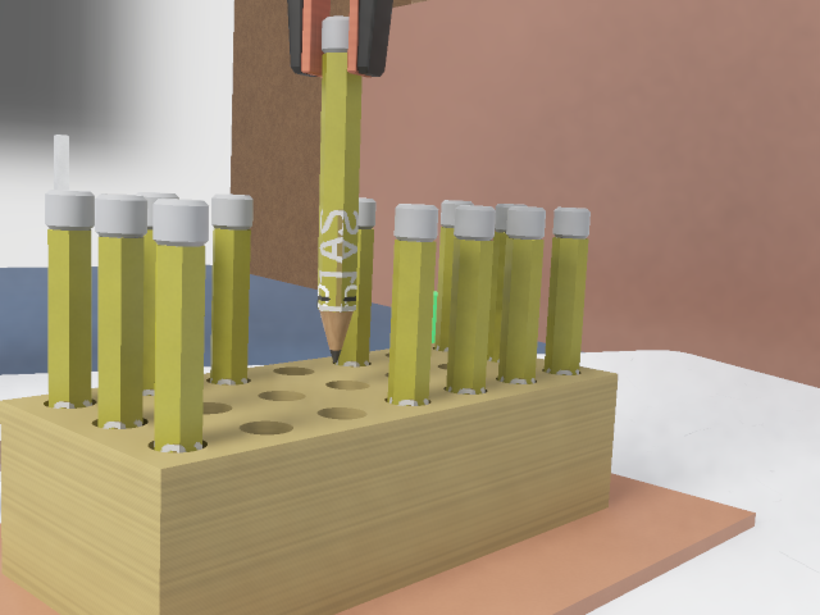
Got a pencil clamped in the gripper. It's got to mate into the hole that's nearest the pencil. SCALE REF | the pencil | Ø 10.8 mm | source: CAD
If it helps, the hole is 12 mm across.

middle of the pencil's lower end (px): (335, 362)
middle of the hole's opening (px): (347, 385)
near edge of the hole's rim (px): (347, 389)
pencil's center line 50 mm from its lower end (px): (339, 174)
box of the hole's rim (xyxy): [325, 380, 369, 389]
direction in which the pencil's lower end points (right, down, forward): [-0.03, 0.99, 0.14]
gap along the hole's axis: 6.6 mm
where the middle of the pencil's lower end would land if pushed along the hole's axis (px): (334, 386)
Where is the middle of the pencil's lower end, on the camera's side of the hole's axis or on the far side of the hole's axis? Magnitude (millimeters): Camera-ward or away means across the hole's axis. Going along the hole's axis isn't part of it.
camera's side, 2.0 mm
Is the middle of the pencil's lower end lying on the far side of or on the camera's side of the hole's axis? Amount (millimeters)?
camera's side, 2.0 mm
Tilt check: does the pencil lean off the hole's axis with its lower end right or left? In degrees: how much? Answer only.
right, 1 deg
